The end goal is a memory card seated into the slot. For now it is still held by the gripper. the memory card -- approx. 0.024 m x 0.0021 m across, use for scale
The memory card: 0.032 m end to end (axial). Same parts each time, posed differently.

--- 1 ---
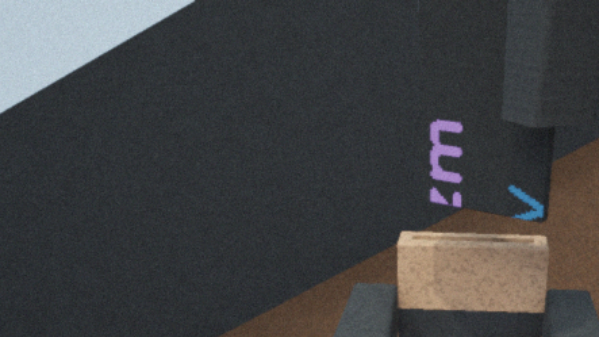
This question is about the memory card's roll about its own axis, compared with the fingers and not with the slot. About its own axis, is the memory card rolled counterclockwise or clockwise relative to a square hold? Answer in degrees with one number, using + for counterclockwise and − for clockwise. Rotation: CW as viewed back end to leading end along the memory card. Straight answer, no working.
29.8
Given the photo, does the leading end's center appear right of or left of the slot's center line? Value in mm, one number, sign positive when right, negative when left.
1.3
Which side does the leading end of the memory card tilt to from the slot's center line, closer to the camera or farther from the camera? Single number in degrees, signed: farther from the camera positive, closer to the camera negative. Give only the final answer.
0.0
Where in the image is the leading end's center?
[481, 209]

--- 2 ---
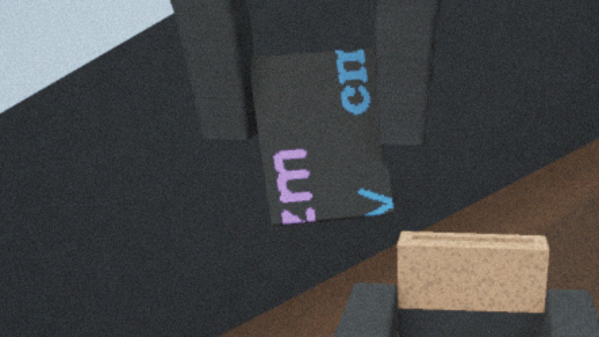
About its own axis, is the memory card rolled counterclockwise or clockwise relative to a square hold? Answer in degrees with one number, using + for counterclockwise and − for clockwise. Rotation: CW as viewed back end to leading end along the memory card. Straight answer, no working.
9.4
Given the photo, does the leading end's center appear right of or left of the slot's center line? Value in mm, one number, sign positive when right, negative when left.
-27.8
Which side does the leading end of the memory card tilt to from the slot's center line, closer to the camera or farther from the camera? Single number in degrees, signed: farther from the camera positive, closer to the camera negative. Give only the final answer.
-24.2
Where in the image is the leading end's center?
[333, 220]

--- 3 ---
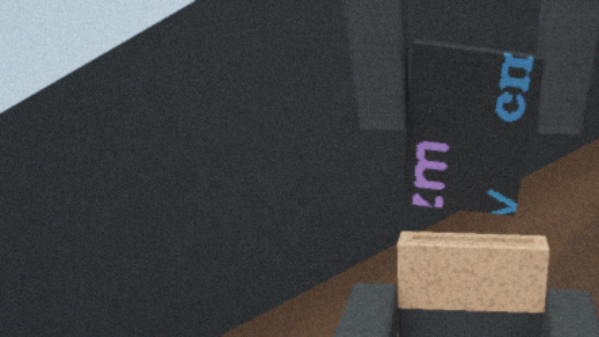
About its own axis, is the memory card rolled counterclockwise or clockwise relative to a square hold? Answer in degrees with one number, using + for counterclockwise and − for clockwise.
-0.5
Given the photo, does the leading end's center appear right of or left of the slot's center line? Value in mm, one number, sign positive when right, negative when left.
-3.2
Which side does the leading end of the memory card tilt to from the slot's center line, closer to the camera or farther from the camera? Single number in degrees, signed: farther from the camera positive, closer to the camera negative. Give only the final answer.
11.2
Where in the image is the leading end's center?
[458, 207]

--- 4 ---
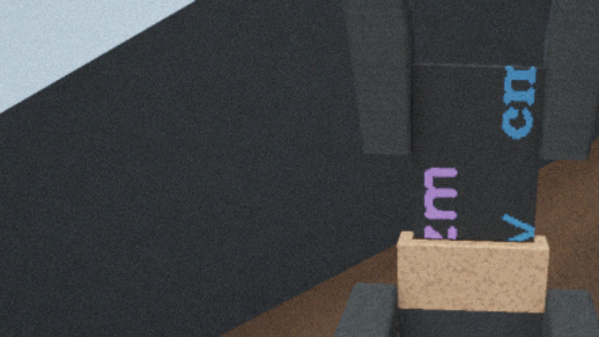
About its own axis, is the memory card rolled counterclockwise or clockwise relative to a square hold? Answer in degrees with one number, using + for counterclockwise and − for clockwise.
0.0
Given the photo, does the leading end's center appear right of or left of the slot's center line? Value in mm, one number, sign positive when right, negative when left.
0.0
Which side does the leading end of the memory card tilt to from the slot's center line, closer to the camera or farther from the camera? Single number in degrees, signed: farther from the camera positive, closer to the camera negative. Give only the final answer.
0.0
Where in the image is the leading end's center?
[473, 238]

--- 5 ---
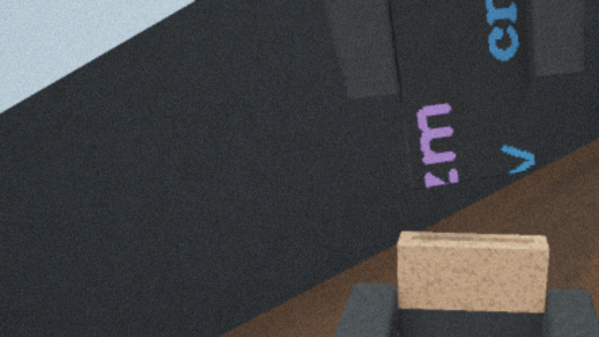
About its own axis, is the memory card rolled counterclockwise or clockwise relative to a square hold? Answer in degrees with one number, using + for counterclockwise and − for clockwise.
8.2
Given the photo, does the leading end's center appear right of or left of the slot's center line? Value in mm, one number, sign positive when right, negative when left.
-0.2
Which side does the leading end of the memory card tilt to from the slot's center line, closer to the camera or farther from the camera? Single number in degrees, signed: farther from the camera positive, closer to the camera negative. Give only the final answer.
-2.9
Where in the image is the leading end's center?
[474, 178]

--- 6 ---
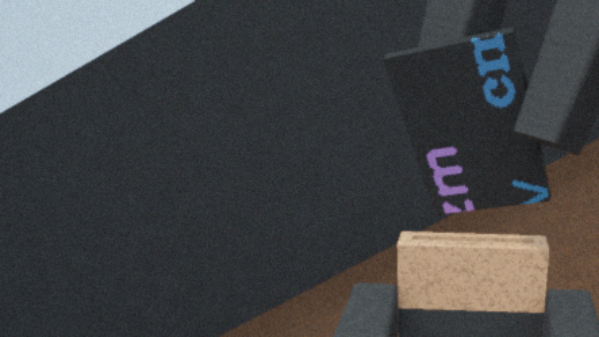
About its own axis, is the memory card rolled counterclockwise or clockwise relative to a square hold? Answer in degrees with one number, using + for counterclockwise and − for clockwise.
24.6
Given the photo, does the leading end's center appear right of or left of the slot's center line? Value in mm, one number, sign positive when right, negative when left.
3.5
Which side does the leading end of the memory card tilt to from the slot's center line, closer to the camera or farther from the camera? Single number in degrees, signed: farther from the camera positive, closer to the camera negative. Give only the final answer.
13.5
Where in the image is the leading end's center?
[491, 205]

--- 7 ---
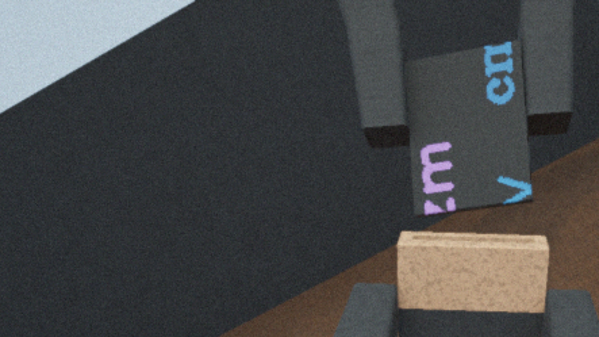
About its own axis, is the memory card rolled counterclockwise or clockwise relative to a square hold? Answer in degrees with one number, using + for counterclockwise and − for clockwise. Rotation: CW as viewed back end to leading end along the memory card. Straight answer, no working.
-12.2
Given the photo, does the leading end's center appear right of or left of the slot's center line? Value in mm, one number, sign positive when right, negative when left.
-0.2
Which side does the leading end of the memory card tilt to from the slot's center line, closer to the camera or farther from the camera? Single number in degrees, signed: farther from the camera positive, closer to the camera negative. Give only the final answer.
-31.6
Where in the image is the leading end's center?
[473, 209]

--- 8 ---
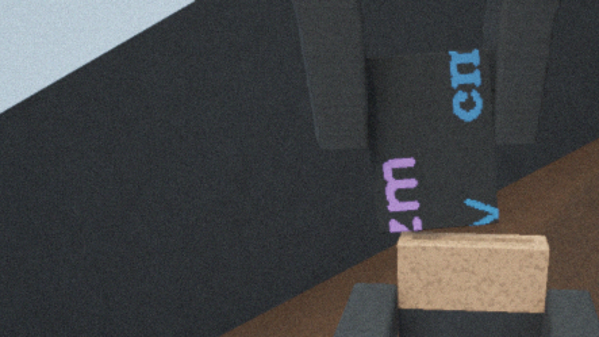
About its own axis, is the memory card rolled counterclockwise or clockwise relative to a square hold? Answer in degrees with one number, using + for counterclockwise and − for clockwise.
-11.5
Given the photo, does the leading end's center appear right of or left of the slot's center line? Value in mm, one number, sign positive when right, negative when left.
-7.0
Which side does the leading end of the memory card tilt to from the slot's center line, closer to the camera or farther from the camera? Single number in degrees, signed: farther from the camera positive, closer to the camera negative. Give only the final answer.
-8.3
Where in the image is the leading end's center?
[439, 227]
